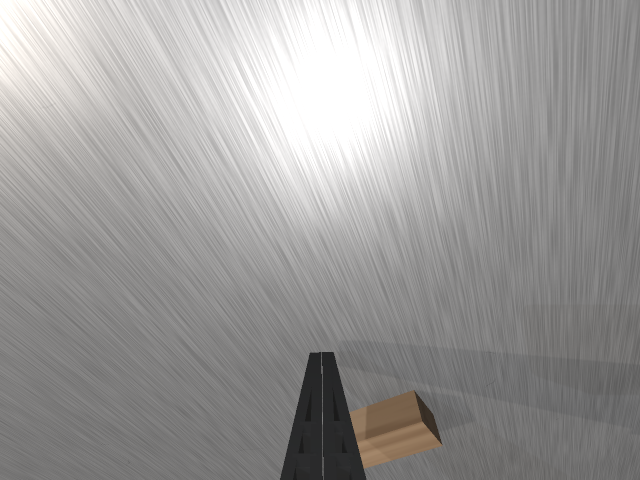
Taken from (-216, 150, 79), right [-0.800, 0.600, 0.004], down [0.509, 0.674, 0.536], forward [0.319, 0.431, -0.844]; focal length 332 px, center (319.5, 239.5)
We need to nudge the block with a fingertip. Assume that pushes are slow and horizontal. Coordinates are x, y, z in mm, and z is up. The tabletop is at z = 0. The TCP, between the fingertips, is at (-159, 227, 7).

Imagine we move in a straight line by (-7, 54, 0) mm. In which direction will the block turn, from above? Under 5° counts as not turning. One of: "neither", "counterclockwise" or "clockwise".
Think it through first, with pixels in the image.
The push goes from (321, 365) to (414, 427).
In the image, it goes mostly right.
The center of mass is at (386, 430).
The push's line passes above the center of mass.
Pushing right, above the center of mass, turns it clockwise.
Answer: clockwise
